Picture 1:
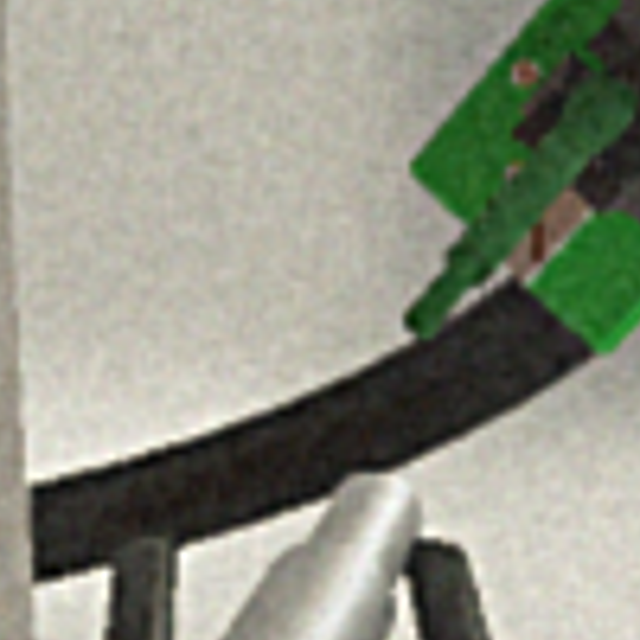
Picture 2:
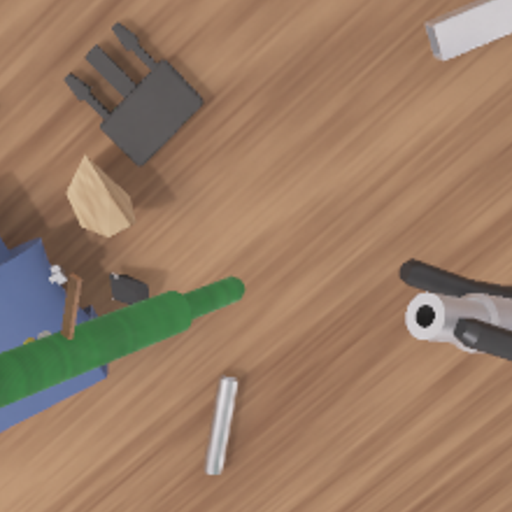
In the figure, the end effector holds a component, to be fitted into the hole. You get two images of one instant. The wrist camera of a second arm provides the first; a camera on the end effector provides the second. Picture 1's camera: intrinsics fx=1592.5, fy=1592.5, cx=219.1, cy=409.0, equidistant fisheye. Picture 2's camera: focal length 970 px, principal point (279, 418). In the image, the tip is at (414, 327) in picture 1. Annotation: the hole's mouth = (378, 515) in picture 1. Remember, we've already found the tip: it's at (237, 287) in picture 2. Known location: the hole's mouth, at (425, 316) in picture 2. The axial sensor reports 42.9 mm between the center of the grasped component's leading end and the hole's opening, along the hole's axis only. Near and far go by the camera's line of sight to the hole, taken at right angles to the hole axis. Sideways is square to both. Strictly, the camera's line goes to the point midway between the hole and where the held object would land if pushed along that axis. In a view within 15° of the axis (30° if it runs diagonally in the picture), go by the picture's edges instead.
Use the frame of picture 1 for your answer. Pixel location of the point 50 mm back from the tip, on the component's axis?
(574, 139)

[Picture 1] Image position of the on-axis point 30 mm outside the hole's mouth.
(445, 395)

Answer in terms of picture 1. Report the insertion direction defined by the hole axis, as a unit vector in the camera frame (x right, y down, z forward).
[-0.34, 0.39, -0.86]

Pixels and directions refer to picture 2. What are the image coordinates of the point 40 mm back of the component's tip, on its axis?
(44, 362)

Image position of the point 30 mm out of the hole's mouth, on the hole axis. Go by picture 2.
(321, 302)

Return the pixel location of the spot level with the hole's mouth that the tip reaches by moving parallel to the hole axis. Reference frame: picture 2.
(396, 308)

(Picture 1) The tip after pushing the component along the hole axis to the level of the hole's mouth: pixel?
(310, 481)

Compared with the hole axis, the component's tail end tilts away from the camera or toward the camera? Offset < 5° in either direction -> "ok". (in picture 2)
toward

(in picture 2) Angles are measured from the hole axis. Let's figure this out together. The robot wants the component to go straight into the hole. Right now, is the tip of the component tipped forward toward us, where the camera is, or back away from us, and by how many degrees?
Back away from us, 6.3 degrees.

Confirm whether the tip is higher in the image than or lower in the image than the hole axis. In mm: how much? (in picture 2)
higher, 0.7 mm

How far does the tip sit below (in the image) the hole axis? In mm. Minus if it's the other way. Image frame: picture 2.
-0.7

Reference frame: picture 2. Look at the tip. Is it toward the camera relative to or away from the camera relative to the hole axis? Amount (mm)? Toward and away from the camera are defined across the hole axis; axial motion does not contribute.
away, 7.1 mm

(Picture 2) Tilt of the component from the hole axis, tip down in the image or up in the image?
up
